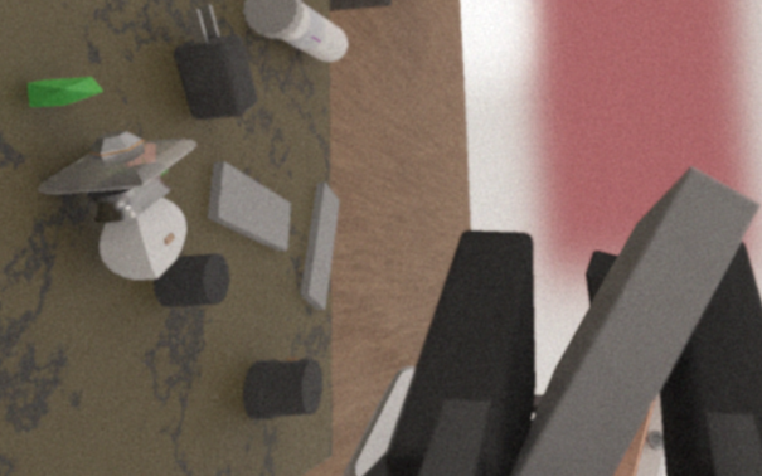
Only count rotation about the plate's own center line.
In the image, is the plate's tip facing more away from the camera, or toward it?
Away
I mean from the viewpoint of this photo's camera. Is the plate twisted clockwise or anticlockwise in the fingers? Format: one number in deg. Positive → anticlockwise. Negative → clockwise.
-28
